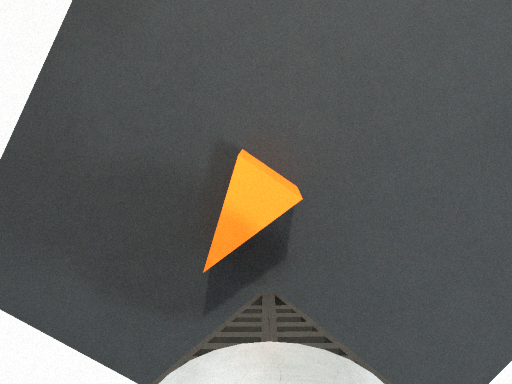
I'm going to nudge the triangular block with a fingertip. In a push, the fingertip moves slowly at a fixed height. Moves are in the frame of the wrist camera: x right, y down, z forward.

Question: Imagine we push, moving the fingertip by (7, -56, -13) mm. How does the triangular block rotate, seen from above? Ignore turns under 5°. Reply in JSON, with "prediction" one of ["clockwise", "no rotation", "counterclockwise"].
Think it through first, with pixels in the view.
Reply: The push goes from (268, 297) to (285, 178).
In the view, it goes mostly up.
The center of mass is at (248, 203).
The push's line passes right of the center of mass.
Pushing up, right of the center of mass, turns it counterclockwise.
Answer: {"prediction": "counterclockwise"}

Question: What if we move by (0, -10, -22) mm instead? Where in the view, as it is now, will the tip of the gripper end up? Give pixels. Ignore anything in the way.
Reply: (270, 290)

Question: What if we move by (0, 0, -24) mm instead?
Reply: (270, 316)

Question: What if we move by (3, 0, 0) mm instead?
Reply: (273, 297)
